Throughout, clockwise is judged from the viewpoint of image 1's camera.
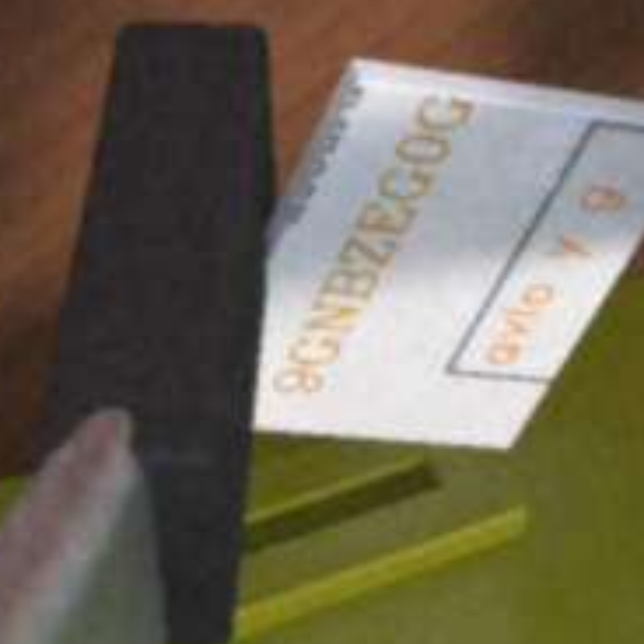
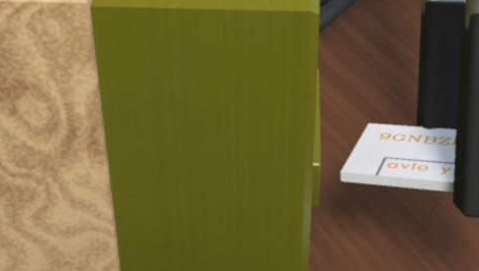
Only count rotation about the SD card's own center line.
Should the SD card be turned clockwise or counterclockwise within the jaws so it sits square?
clockwise
